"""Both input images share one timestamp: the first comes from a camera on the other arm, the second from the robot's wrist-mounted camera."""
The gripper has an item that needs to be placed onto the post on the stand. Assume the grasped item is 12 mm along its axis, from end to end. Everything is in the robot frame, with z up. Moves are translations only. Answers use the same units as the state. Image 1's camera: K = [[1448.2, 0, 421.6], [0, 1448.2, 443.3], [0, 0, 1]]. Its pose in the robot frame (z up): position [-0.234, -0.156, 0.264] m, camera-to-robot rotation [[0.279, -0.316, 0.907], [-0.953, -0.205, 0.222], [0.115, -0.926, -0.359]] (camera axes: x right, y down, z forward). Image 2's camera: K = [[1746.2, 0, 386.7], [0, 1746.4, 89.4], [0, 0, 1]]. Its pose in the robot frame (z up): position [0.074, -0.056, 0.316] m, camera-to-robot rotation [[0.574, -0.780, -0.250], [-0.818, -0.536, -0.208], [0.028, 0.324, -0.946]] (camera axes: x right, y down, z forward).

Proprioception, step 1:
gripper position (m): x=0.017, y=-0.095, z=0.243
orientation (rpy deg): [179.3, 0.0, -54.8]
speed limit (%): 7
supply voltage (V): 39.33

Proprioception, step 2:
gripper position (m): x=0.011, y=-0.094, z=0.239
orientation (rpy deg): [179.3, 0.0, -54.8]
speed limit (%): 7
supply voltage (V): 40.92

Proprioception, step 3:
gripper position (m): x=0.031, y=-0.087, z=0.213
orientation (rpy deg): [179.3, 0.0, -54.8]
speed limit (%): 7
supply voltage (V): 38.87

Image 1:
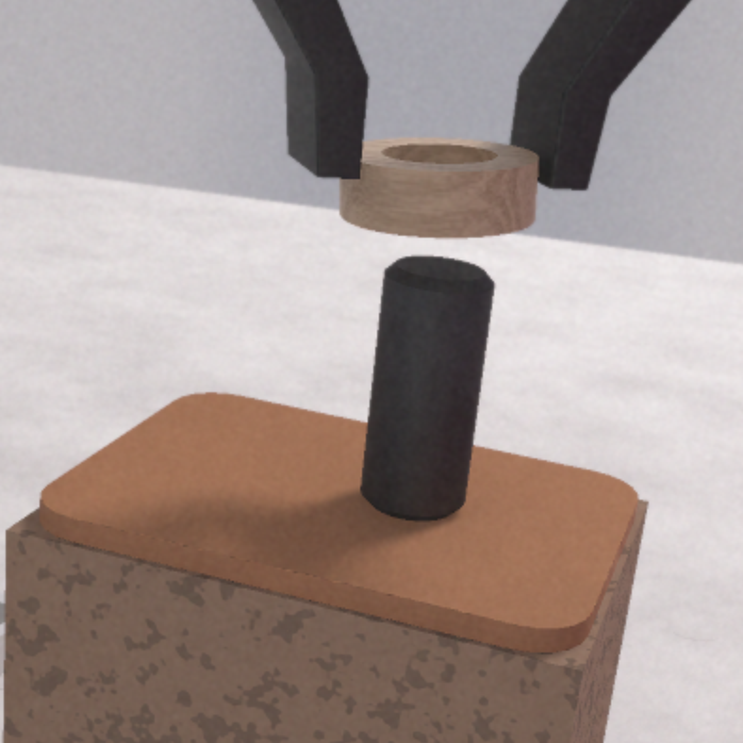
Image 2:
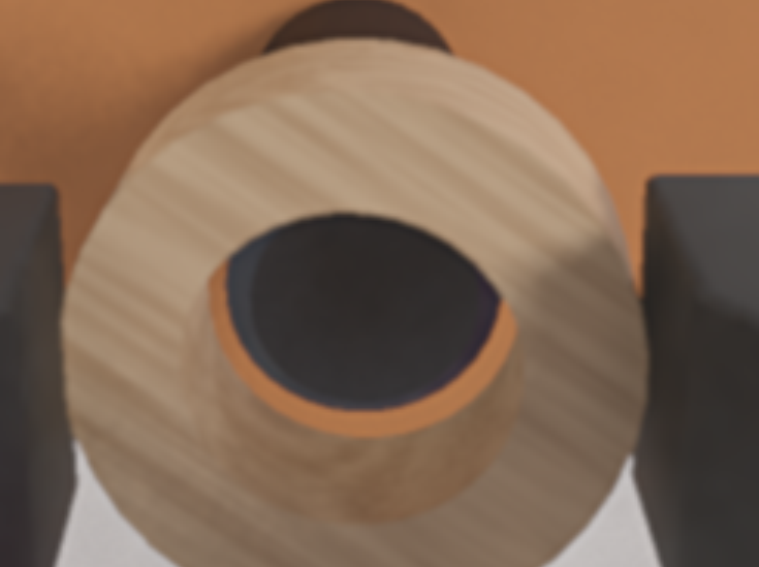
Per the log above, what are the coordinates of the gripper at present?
x=0.031, y=-0.087, z=0.213
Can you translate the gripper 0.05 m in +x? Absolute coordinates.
x=0.081, y=-0.087, z=0.213
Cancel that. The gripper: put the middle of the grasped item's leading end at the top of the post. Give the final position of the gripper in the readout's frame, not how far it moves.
x=0.027, y=-0.090, z=0.204
